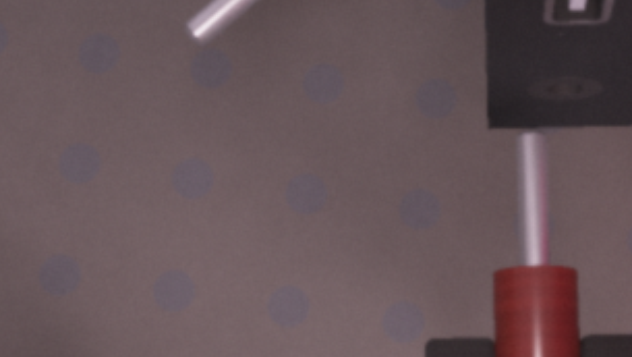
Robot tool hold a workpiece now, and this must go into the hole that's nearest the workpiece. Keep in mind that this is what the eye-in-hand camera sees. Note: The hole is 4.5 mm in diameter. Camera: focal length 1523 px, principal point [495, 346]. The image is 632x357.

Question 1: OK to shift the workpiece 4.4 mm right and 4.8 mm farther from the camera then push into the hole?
Not yet. That move goes the wrong way. Move the workpiece 4.4 mm right and 4.8 mm closer to the camera. Then slide it straight in.
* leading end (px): [531, 132]
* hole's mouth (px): [565, 88]
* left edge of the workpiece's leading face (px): [520, 133]
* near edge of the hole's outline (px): [565, 83]
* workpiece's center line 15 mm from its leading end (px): [534, 249]
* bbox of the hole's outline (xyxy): [547, 83, 583, 94]
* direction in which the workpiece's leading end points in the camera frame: [-0.02, -0.99, 0.13]
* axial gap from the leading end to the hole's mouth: 4.2 mm
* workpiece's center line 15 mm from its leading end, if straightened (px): [534, 249]
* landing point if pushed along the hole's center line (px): [530, 101]
